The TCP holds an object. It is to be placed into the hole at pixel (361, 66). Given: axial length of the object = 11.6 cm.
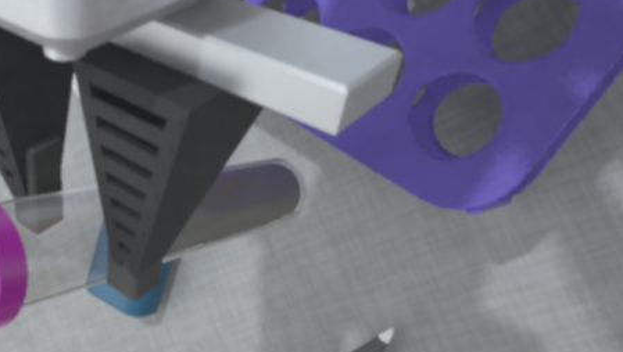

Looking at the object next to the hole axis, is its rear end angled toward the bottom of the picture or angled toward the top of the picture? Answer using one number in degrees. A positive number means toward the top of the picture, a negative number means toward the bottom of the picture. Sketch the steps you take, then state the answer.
Tip at (276, 190)
50 mm back along its center line: (180, 214)
If it were straight, that would be at (186, 197)
The difference has a component of 17.9 px toward the bottom of the picture
At about 4.22 px/mm, that's 17.9 / 4.22 = 4.2 mm
Its rear end leans asin(4.2 / 50) = 5° that way, so its tip points toward the top of the picture
Answer: -5
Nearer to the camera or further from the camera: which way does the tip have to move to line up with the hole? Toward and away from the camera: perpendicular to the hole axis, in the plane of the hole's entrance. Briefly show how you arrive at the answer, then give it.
Tip at (276, 190), hole at (361, 66)
Gap along the axis ≈ 9.8 mm
Pushed straight in, it lands at (289, 189)
Its miss has a component of 50.1 px further from the camera
Scale that way ≈ 3.38 px/mm
Offset = 50.1 / 3.38 = 14.8 mm
Answer: Nearer
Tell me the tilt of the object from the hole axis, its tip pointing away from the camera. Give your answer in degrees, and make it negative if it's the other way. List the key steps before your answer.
Tip at (276, 190)
50 mm back along its center line: (180, 214)
If it were straight, that would be at (186, 197)
The difference has a component of 4.2 px further from the camera
At about 3.69 px/mm, that's 4.2 / 3.69 = 1.1 mm
Its rear end leans asin(1.1 / 50) = 1° that way, so its tip points nearer to the camera
Answer: -1
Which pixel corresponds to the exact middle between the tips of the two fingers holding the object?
(84, 249)
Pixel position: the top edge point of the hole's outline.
(368, 26)
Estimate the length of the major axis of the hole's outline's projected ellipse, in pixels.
86
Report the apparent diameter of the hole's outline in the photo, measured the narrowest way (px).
75
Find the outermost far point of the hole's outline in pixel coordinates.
(323, 65)
